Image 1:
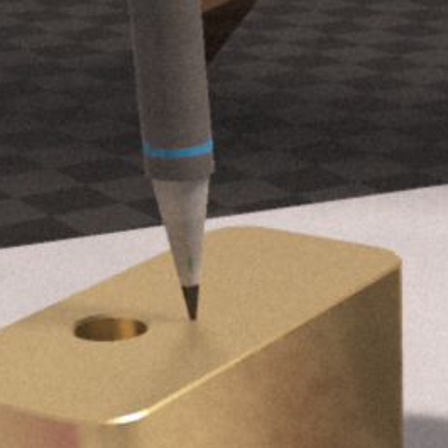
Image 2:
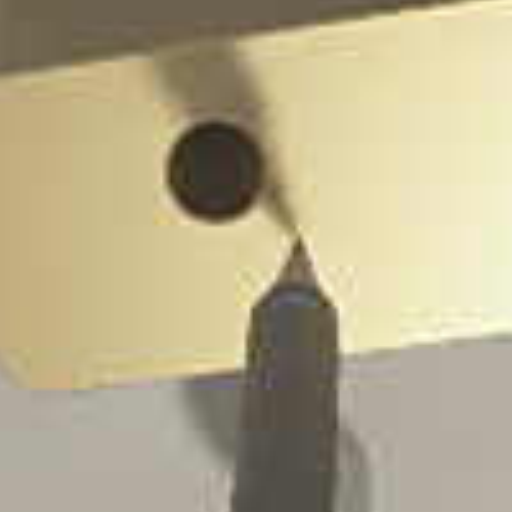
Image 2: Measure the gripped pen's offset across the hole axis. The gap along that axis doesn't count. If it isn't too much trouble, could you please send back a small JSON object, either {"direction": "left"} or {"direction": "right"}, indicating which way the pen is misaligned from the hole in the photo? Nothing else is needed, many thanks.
{"direction": "right"}
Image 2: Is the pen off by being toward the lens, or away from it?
Away from the lens, 5.9 mm.
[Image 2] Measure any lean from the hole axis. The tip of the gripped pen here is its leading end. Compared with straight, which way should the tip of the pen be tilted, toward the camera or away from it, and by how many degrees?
Toward the camera, 2.5°
